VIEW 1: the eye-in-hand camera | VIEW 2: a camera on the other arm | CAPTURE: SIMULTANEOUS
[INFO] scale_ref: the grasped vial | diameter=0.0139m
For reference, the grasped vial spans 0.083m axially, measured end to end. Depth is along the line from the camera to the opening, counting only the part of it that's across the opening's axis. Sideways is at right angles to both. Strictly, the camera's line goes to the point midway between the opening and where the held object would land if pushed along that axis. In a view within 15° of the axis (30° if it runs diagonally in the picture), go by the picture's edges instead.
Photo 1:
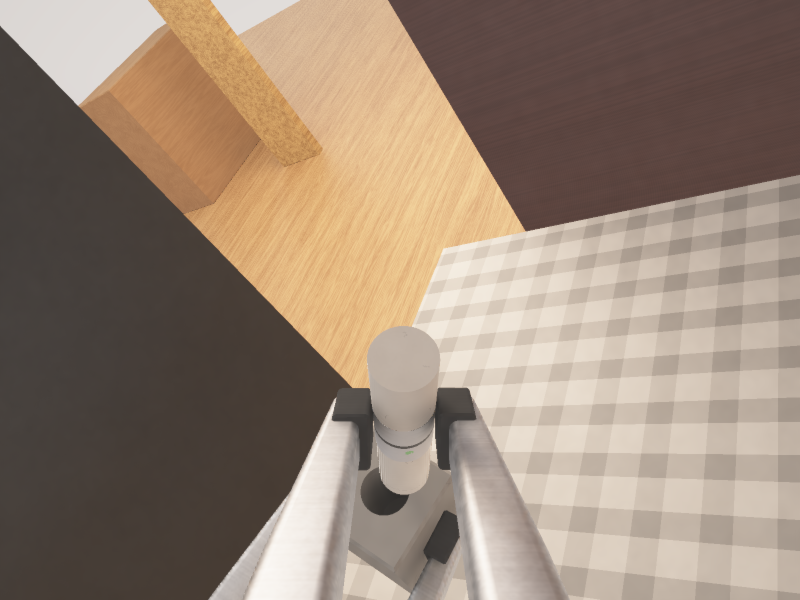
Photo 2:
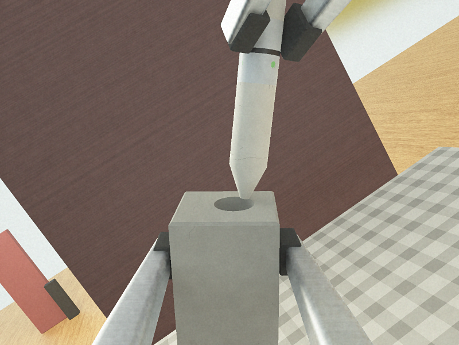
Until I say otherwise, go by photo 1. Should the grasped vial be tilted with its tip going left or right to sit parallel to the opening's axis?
Right
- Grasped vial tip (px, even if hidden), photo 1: [404, 482]
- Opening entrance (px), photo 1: [385, 490]
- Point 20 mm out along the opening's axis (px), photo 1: [372, 470]
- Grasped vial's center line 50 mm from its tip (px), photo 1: [404, 421]
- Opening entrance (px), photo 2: [234, 203]
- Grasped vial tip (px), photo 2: [244, 197]
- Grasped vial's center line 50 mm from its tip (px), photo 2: [259, 59]
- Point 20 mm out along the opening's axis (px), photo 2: [232, 149]
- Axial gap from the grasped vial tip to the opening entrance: 0.4 mm
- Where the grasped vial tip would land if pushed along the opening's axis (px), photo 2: [244, 198]
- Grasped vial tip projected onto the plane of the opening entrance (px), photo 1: [404, 482]

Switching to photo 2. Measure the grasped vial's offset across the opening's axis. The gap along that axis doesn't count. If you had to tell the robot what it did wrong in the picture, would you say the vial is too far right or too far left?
I'd say it's too far right.

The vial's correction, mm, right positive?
-3.9 mm

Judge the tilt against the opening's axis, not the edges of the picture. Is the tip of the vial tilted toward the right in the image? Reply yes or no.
no

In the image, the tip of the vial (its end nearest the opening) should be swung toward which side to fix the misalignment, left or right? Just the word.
right
